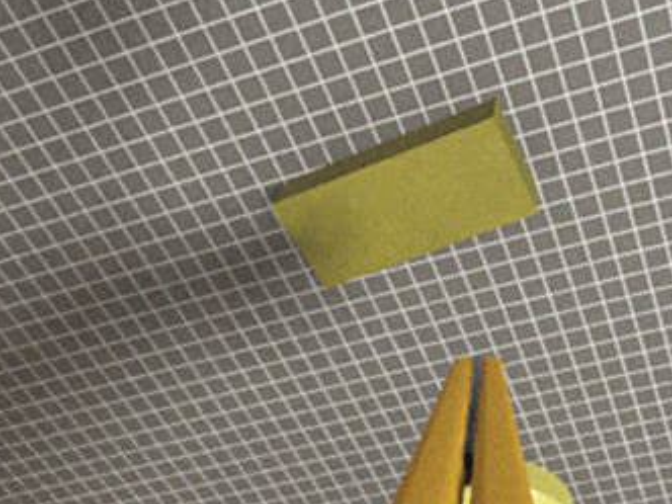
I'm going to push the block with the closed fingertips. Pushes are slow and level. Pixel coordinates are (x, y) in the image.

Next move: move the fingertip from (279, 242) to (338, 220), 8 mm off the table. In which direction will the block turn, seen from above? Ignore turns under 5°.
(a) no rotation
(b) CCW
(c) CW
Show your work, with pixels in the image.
In the image, it goes mostly right.
The center of mass is at (408, 195). Projected to the push's height, it's at (410, 191).
The push's line passes through the center of mass.
Pushing right, through the center of mass, slides it with almost no turn.
Answer: a
